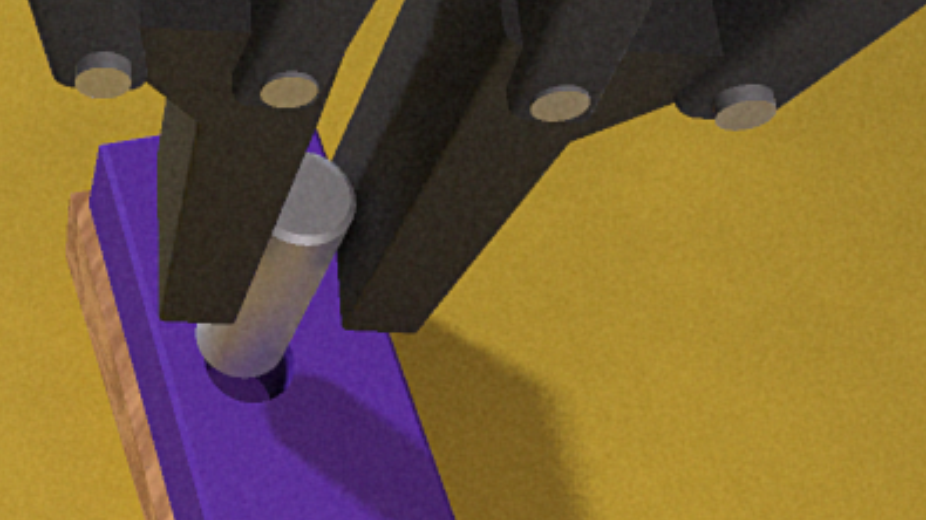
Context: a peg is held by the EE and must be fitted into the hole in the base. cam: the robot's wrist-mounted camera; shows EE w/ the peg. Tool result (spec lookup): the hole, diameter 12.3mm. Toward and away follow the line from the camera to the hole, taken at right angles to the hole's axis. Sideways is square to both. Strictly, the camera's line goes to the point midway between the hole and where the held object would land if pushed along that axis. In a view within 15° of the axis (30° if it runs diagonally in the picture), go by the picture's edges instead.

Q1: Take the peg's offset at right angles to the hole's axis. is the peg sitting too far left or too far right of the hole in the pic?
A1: too far left
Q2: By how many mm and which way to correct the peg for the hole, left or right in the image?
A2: 2.4 mm right
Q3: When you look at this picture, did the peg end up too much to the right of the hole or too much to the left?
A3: left
